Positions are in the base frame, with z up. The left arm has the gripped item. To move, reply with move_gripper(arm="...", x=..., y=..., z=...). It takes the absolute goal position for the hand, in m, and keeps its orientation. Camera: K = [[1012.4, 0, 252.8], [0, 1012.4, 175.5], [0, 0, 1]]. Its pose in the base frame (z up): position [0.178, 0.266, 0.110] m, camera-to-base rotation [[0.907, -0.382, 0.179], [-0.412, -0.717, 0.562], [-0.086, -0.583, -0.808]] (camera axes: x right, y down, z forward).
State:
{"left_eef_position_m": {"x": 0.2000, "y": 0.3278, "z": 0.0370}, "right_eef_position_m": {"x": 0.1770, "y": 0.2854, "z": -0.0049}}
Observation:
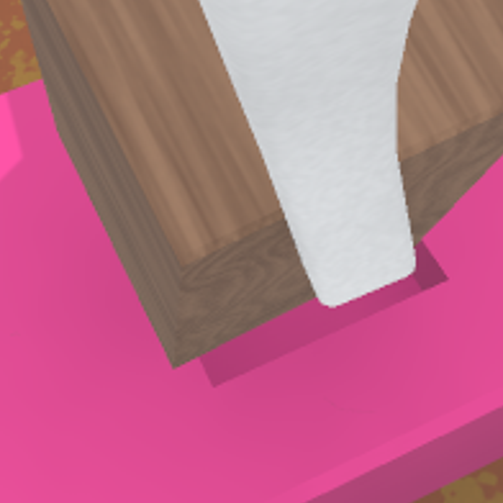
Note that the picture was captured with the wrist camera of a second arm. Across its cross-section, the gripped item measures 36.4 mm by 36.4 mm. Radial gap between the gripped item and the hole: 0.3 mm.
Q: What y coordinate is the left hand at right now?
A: 0.3278
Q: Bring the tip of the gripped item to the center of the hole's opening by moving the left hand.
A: move_gripper(arm="left", x=0.2054, y=0.3276, z=0.0225)
